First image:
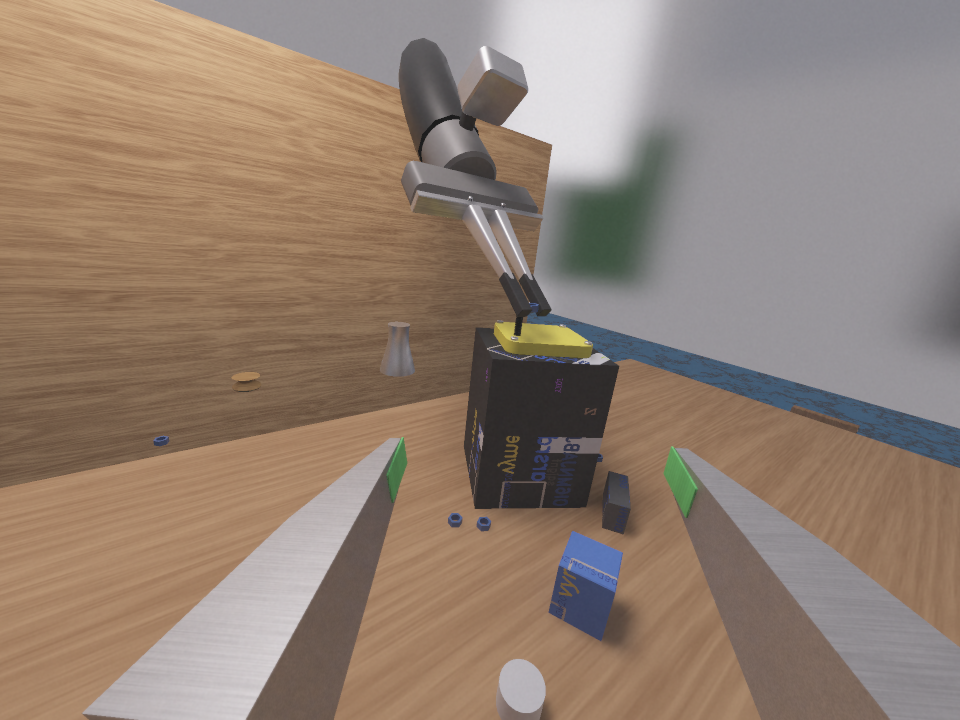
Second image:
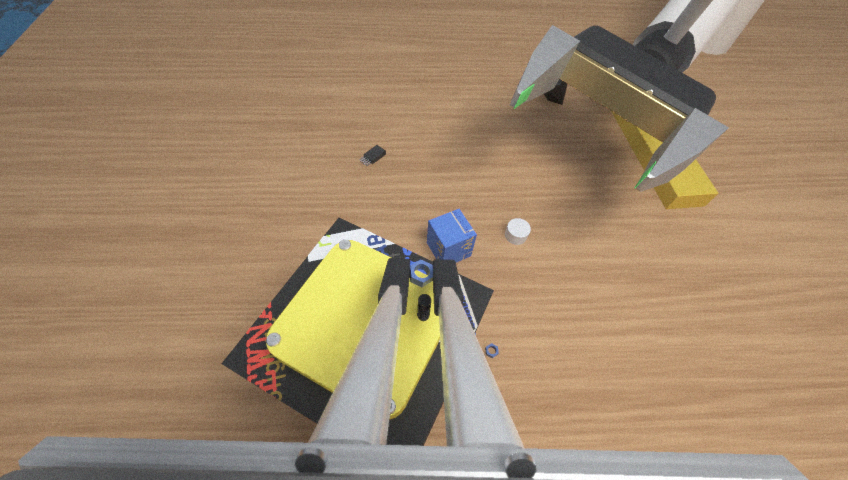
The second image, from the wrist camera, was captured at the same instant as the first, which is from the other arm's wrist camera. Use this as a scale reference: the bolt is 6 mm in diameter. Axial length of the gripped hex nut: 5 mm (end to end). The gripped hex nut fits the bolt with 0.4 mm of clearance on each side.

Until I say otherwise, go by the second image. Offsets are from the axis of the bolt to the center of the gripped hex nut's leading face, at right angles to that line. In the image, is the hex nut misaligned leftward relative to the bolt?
Yes
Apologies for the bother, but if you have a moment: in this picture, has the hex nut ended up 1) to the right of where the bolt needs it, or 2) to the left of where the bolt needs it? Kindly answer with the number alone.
2
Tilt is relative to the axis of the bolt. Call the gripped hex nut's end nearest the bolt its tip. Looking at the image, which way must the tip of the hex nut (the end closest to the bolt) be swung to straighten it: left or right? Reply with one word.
right
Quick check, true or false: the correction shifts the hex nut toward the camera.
True
